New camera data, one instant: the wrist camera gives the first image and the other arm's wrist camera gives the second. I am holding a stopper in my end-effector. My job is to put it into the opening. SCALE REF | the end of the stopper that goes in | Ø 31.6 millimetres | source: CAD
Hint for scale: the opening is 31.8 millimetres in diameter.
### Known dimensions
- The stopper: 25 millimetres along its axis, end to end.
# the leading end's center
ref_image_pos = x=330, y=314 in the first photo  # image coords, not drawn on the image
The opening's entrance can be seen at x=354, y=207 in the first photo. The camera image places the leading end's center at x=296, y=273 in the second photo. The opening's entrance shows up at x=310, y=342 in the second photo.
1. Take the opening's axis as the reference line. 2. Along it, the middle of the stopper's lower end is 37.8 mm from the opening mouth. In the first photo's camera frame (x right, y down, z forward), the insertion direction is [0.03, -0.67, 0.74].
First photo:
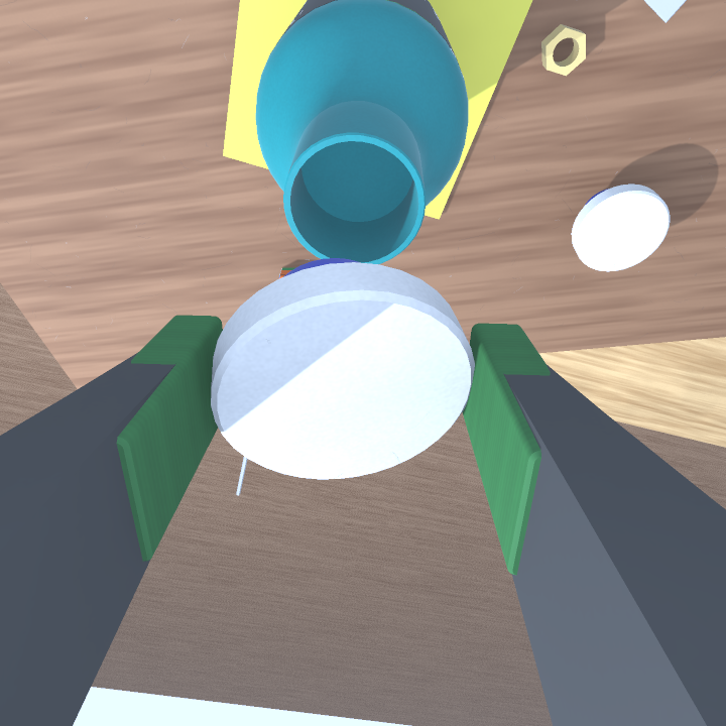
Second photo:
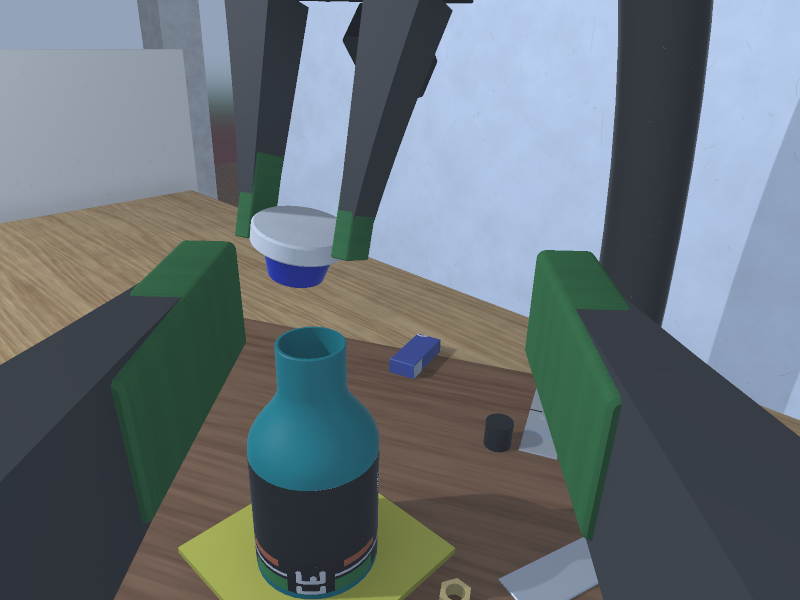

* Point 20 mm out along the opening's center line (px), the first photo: x=350, y=248
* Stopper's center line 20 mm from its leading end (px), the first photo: x=344, y=384
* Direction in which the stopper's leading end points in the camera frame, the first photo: [-0.16, -0.68, 0.72]
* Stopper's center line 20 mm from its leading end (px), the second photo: x=301, y=234
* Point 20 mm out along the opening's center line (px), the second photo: x=309, y=305
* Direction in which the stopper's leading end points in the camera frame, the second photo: [-0.20, 0.85, 0.50]
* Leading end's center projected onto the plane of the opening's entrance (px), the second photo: x=299, y=345
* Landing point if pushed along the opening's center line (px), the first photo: x=341, y=225
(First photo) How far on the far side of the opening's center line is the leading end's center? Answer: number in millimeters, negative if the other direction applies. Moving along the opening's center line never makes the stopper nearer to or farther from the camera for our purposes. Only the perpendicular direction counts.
+5.3
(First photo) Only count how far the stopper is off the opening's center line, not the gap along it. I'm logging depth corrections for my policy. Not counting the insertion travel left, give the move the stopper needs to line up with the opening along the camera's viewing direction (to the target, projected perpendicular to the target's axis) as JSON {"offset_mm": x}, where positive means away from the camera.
{"offset_mm": -5.3}
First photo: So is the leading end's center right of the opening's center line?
No
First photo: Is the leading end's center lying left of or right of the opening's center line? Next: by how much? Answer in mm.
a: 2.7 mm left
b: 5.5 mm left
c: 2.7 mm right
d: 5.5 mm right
a
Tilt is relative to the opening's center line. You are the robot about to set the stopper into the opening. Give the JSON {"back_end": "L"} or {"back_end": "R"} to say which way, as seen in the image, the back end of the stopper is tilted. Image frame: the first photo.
{"back_end": "R"}
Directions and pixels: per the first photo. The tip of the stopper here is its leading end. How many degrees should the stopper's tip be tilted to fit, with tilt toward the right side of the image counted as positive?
11°
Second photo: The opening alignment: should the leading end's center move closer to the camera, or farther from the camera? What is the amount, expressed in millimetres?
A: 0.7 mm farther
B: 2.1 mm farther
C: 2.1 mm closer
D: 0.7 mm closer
B
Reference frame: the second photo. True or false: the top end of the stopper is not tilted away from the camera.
True
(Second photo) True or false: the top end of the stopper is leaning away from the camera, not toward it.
False
